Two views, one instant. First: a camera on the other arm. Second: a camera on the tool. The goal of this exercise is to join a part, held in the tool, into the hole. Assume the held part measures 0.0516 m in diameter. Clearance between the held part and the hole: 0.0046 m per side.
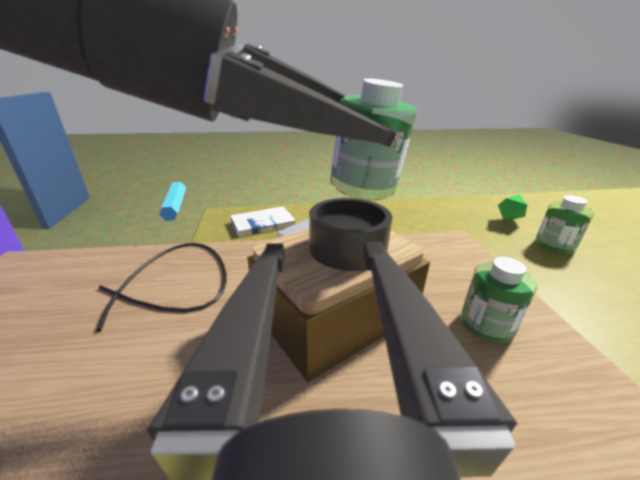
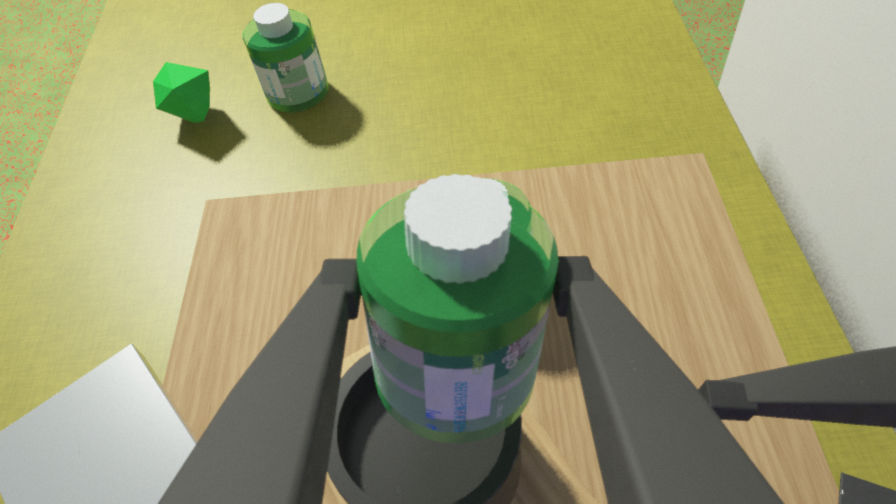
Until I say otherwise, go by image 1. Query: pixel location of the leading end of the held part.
(362, 186)
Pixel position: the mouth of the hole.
(350, 213)
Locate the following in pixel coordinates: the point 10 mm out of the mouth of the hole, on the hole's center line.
(351, 202)
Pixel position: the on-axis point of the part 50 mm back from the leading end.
(375, 119)
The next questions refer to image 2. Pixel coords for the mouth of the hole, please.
(420, 422)
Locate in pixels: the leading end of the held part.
(455, 371)
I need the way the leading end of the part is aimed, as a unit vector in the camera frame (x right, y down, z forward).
[0.00, 0.67, 0.75]
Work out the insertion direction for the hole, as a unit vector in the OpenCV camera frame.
[0.09, 0.59, 0.80]
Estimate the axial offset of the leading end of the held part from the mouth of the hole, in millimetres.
29.7 mm
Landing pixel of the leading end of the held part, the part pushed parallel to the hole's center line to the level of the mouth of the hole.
(461, 408)
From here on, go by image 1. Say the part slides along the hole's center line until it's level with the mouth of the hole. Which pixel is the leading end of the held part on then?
(359, 220)
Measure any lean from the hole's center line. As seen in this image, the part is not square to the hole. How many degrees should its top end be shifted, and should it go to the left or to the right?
6 degrees, to the left
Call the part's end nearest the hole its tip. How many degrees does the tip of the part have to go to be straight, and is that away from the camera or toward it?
4°, toward the camera
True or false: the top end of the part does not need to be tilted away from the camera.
False
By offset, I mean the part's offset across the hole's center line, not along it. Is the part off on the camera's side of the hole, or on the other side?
the camera's side
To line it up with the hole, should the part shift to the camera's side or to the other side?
the other side
